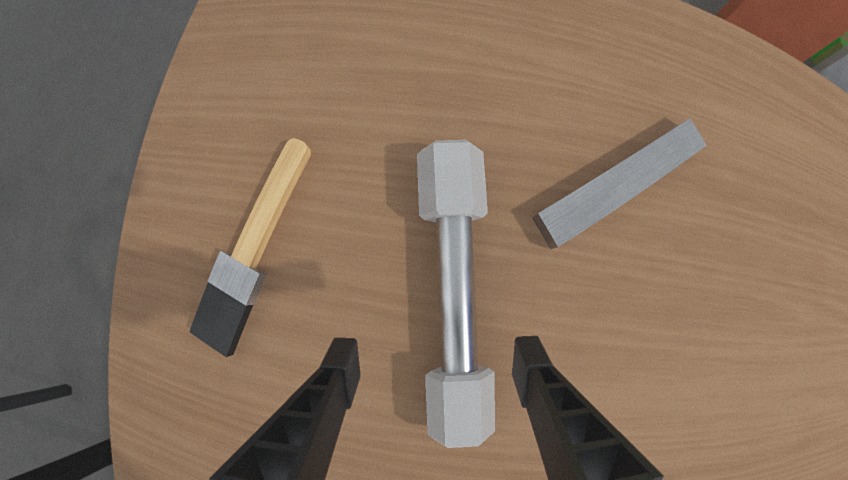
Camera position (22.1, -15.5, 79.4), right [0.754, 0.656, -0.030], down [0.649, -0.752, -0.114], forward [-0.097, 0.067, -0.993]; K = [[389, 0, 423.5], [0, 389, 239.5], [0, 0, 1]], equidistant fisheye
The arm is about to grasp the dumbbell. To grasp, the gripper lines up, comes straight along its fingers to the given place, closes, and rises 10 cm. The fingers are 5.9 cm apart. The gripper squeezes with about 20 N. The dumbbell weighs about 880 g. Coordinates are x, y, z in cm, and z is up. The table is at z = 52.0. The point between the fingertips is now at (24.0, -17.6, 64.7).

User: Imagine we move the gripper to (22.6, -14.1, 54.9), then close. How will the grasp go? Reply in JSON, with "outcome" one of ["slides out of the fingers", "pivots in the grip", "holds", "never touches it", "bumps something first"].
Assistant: {"outcome": "slides out of the fingers"}

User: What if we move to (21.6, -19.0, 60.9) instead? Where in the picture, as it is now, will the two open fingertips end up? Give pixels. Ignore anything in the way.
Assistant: (319, 330) and (440, 332)

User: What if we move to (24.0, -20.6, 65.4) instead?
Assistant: (307, 414) and (462, 419)

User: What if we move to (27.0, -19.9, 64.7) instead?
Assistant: (380, 445) and (528, 442)

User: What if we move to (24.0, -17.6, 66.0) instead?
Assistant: (352, 365) and (520, 363)

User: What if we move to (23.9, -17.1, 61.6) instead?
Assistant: (377, 334) and (505, 333)
